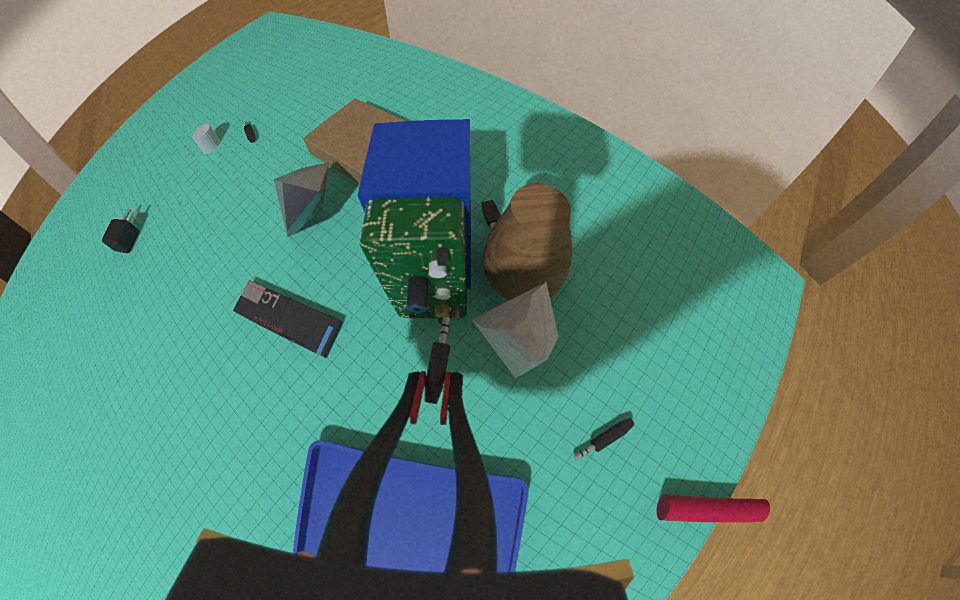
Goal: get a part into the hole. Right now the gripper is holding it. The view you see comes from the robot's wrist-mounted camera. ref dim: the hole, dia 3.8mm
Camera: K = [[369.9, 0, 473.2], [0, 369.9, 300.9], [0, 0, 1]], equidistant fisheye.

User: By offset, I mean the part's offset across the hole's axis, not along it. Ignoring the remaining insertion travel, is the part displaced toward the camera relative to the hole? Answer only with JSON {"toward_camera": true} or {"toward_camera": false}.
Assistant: {"toward_camera": false}

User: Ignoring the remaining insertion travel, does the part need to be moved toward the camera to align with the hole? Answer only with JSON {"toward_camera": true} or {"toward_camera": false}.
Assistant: {"toward_camera": true}

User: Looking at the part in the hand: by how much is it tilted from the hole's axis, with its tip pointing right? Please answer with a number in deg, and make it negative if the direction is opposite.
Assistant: 9

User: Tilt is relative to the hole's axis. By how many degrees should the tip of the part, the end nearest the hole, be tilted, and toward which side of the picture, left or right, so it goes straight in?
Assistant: 9° to the left
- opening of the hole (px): (416, 309)
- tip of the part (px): (446, 317)
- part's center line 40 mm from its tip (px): (431, 399)
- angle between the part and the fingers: 49 deg
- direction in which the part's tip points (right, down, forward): [0.16, -0.92, 0.37]
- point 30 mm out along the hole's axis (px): (413, 373)
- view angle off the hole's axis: 70 deg

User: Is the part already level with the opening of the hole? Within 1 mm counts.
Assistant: yes
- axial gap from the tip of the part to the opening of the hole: 0.6 mm
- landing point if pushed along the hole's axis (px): (447, 315)
